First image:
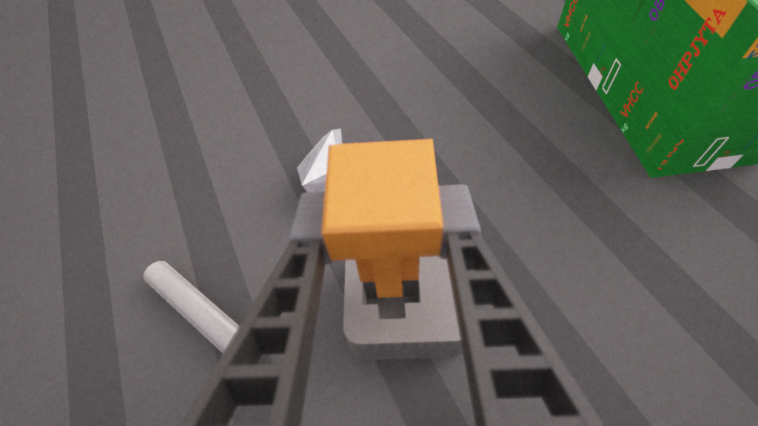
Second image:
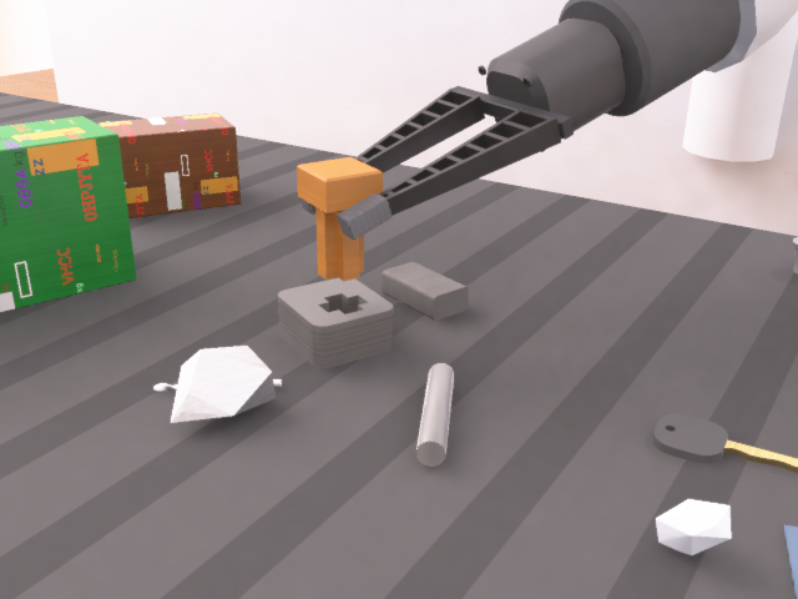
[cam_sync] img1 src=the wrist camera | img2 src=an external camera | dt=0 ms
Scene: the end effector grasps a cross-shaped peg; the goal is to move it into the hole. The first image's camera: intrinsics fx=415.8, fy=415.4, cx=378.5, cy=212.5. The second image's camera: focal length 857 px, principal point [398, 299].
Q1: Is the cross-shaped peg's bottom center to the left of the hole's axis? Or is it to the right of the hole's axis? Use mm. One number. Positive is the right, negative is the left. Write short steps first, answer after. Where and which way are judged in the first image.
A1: Bottom at [389, 270], hole at [390, 290]
Gap along the axis ≈ 15.9 mm
Pushed straight in, it lands at [391, 288]
Its miss has a component of 0.3 px to the right
Scale that way ≈ 2.68 px/mm
Offset = 0.3 / 2.68 = 0.1 mm
So: 0.1
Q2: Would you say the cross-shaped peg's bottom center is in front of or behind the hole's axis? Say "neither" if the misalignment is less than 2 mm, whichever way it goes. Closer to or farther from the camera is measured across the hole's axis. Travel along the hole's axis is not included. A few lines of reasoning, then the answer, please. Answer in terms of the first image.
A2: The first image: bottom at [389, 270], hole at [390, 290]
The second image: bottom at [341, 272], hole at [343, 303]
Let g be the gap along the axis, d the offset away from the first image's camera, and s the offset to the right in the first image
s ≈ 0.1 mm
In the first image it looks 7.0 mm out along the axis: 0.4 g + 0.92 d = 7.0
In the second image it looks 14.3 mm out along the axis: 0.91 g - 0.22 d + 0.35 s = 14.3
Solving: g = 15.8 mm, d = 0.7 mm
So: neither
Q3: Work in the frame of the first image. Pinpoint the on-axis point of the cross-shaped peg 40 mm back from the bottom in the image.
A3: [382, 202]
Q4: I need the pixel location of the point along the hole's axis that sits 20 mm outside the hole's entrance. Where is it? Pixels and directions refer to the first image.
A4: [388, 266]
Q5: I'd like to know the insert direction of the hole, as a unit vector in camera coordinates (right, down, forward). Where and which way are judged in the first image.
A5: [0.06, 0.56, 0.83]
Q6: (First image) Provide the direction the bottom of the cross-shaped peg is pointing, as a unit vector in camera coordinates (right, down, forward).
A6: [0.06, 0.56, 0.83]
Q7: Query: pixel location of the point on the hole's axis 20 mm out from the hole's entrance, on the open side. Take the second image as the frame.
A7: [342, 263]
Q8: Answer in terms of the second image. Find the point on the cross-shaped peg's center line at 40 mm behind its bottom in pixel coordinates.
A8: [339, 188]
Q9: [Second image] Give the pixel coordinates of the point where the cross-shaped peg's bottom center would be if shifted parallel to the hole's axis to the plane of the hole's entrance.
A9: [341, 303]
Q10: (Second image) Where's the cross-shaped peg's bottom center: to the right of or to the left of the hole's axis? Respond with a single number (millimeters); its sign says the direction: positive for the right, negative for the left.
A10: -0.8
